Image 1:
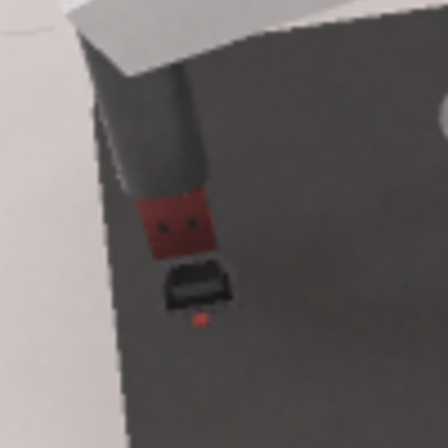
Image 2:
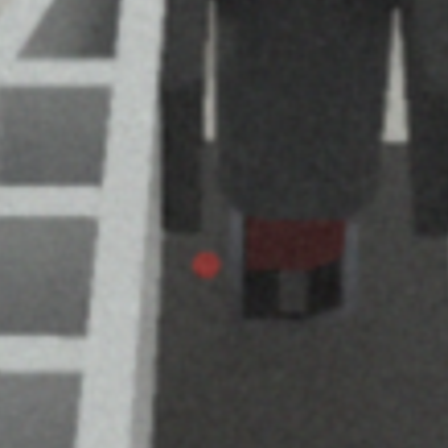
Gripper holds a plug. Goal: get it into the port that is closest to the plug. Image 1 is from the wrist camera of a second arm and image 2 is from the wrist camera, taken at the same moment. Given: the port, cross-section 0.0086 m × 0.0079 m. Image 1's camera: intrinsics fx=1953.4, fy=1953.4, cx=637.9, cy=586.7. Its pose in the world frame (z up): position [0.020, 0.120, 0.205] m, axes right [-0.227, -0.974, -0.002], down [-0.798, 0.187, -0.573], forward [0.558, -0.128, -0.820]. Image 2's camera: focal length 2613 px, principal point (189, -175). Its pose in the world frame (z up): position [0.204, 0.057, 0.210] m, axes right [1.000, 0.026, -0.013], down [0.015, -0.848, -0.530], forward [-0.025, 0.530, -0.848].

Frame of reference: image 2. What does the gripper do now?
It's lined up and straight, so guide it straight in.
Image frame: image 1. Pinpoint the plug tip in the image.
(183, 236)
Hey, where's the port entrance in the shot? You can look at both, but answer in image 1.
(196, 284)
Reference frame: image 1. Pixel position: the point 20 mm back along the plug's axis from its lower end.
(151, 116)
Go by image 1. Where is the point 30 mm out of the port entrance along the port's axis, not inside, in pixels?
(149, 107)
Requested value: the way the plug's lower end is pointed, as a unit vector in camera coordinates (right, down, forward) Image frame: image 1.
[0.00, 0.57, 0.82]
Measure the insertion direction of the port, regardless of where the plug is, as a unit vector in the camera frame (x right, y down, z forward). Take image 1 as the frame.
[0.00, 0.57, 0.82]
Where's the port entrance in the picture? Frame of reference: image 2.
(293, 268)
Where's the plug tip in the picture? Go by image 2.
(295, 222)
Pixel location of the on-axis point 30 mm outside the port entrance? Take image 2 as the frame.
(302, 96)
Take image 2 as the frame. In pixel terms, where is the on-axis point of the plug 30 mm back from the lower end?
(302, 35)
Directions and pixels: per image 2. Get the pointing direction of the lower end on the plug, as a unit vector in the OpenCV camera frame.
[0.02, 0.53, 0.85]
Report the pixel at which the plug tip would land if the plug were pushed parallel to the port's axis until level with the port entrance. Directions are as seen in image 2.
(293, 267)
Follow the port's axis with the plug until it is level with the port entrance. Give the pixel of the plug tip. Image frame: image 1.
(196, 284)
